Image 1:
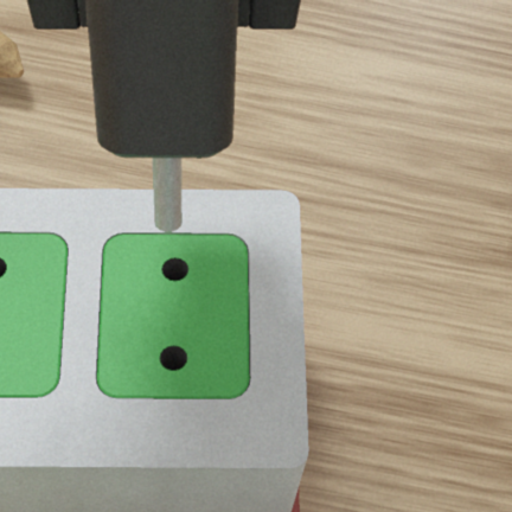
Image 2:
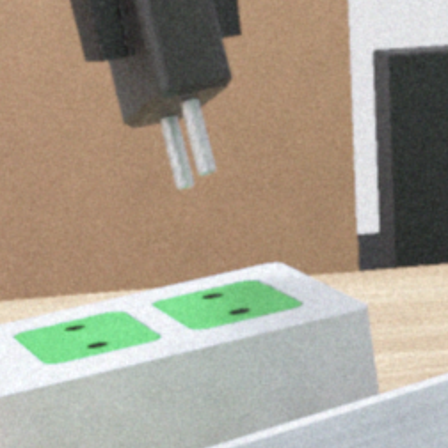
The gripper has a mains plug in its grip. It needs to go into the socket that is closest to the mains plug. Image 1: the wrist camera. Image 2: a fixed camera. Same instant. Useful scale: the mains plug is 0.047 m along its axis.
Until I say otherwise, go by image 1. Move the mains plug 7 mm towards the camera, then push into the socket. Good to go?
No. Swing the mains plug's rear end 18° towards the camera, pivoting on its tip. Then make that move, and slide it straight in.

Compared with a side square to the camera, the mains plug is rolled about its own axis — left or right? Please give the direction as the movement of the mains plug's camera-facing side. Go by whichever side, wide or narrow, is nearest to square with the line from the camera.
left
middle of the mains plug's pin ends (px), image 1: (169,189)
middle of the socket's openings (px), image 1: (174,312)
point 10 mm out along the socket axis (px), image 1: (173,286)
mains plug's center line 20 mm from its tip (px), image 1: (167,77)
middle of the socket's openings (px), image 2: (225,303)
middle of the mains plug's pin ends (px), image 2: (196,181)
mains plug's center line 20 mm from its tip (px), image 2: (176,101)
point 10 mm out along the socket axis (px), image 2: (219,263)
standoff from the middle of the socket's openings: 29 mm
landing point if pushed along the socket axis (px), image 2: (214,298)
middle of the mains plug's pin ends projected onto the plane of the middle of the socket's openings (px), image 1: (173,280)
